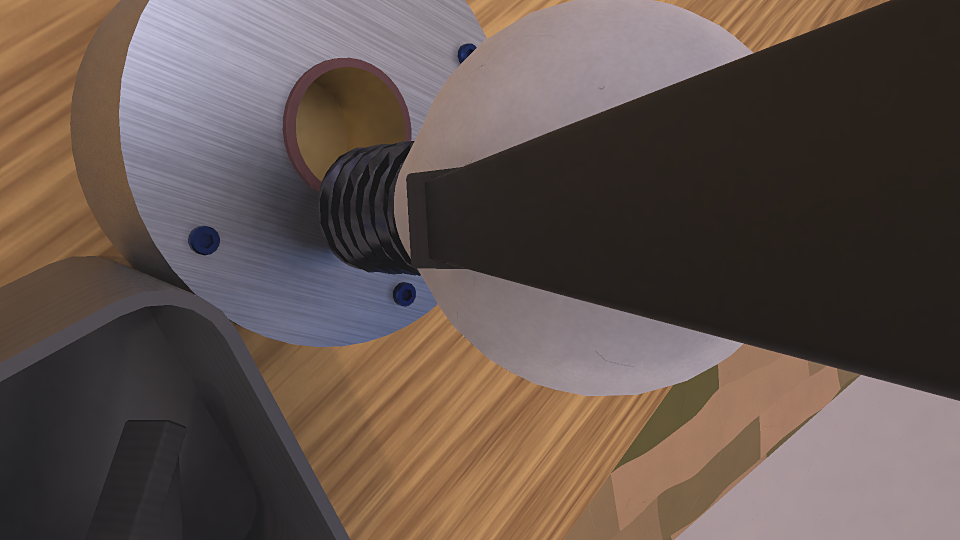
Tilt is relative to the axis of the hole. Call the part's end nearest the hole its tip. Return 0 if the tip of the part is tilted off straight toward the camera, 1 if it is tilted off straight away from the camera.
0
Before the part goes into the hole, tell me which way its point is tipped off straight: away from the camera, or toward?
Toward
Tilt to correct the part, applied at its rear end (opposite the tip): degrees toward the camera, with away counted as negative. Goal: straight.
5°
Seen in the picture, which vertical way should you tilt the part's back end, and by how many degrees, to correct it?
Down, 4°
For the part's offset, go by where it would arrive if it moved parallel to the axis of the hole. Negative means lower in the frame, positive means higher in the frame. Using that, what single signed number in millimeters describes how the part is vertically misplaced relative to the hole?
-16.5 mm
